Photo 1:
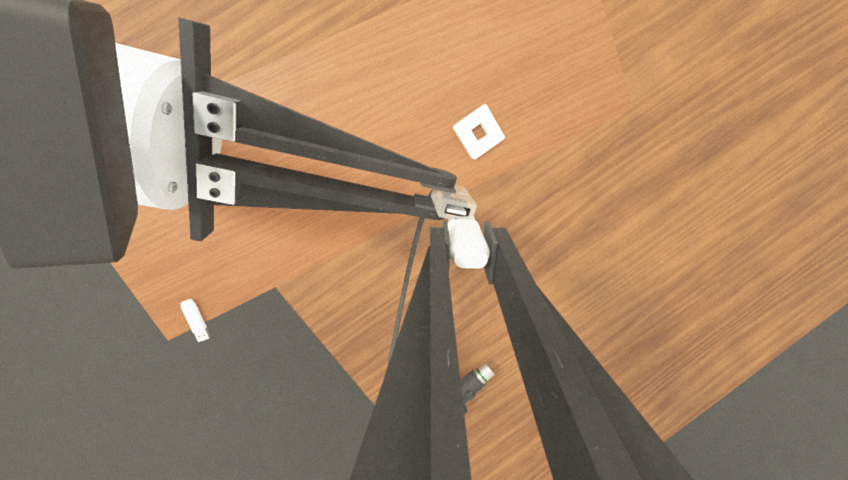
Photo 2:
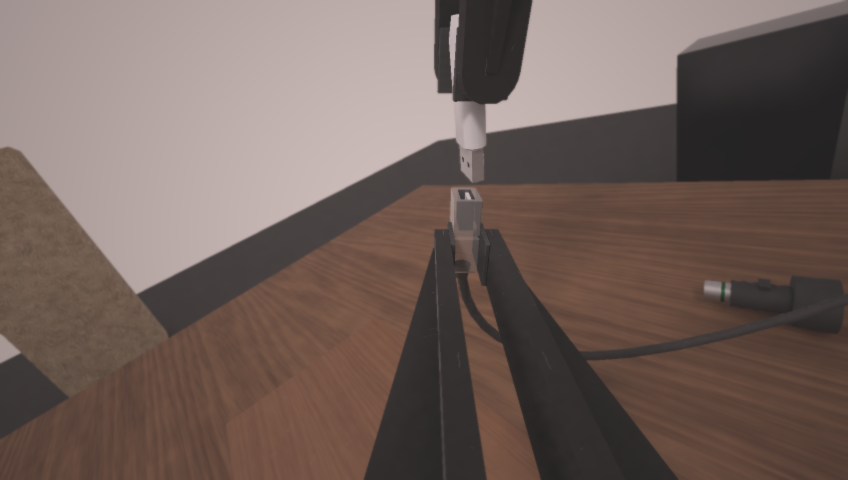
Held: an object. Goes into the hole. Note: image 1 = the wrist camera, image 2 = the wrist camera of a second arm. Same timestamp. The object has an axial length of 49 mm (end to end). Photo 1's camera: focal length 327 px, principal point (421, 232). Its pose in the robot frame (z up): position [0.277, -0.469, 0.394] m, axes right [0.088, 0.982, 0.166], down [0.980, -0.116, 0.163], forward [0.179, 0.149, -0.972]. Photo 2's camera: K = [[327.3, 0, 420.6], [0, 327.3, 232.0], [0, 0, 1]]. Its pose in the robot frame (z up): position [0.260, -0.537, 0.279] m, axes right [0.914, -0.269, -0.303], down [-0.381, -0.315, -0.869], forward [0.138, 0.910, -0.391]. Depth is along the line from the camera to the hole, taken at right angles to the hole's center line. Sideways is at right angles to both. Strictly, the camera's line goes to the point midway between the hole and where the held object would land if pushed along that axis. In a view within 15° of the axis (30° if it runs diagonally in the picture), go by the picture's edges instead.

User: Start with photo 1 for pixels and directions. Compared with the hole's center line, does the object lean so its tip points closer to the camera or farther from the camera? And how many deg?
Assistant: farther, 13°
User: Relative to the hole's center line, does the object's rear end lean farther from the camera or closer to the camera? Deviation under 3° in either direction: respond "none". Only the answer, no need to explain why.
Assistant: closer
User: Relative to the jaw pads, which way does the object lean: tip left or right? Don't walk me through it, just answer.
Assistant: right
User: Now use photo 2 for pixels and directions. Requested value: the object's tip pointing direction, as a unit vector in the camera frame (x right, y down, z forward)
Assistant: [0.13, 0.81, 0.57]
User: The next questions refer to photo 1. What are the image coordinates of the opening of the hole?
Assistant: (457, 210)
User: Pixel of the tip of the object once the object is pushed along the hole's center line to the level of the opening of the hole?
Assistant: (458, 214)
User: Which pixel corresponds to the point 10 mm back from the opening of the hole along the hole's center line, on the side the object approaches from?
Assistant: (462, 219)
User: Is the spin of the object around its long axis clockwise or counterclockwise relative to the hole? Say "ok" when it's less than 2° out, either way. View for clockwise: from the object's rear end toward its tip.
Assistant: counterclockwise
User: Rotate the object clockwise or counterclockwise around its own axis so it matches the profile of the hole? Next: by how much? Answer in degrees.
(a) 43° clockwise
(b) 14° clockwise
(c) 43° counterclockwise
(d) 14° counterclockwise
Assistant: b
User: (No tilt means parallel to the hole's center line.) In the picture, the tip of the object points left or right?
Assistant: right
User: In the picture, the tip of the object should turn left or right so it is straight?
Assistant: left
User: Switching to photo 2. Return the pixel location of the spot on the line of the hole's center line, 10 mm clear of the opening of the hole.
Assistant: (467, 167)
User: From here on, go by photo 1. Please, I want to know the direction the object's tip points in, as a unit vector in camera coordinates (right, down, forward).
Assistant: [0.05, -0.29, 0.95]
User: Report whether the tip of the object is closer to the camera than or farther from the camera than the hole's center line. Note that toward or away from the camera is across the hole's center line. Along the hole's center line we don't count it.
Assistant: farther
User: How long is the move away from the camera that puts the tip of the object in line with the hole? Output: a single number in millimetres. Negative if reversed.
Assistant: -2.1
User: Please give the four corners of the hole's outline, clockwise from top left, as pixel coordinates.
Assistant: (446, 203), (471, 208), (468, 217), (443, 213)
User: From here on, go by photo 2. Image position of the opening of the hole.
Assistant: (466, 194)
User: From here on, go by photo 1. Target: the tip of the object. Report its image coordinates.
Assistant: (461, 220)
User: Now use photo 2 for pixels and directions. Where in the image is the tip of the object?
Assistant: (472, 175)
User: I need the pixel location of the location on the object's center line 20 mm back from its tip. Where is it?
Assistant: (469, 120)
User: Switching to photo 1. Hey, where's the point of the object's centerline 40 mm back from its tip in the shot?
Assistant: (468, 249)
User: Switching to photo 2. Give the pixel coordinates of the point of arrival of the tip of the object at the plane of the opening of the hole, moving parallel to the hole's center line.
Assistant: (471, 193)
